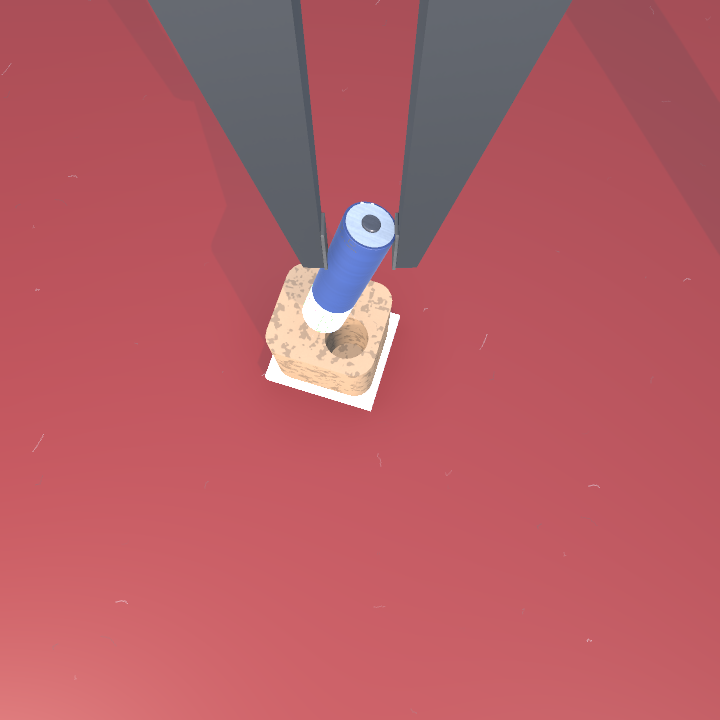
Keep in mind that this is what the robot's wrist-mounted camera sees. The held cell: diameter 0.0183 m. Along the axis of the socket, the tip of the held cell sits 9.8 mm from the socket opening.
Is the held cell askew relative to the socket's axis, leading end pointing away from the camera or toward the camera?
toward
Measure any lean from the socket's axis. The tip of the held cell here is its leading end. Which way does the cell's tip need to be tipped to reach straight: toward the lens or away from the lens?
Away from the lens, by 4°.
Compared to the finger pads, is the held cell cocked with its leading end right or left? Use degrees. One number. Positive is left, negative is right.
17
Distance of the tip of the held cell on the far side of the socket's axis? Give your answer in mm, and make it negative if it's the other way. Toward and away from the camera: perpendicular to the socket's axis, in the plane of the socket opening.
8.7
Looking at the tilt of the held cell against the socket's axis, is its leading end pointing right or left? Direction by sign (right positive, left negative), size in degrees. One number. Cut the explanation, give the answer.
-17
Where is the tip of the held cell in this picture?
(323, 313)
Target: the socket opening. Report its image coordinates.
(346, 337)
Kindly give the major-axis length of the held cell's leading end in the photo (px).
44
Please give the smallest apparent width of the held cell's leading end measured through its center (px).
38
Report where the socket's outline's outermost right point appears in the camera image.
(368, 335)
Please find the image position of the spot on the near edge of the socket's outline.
(349, 358)
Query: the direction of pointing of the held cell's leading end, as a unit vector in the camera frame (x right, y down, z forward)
[-0.29, 0.36, 0.89]
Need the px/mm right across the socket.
2.3
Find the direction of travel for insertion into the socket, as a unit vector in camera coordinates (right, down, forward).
[0.00, 0.27, 0.96]
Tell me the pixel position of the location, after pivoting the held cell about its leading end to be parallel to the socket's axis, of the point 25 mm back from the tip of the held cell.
(319, 290)
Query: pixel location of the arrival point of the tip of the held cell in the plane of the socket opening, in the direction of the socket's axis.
(325, 321)
